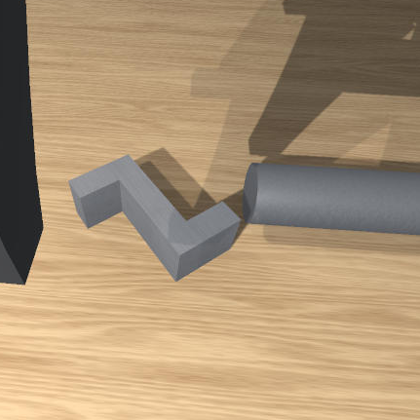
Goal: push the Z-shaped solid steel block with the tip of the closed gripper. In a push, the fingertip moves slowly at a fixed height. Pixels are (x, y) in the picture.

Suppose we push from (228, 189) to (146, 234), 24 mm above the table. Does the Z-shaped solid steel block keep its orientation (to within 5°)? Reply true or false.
false
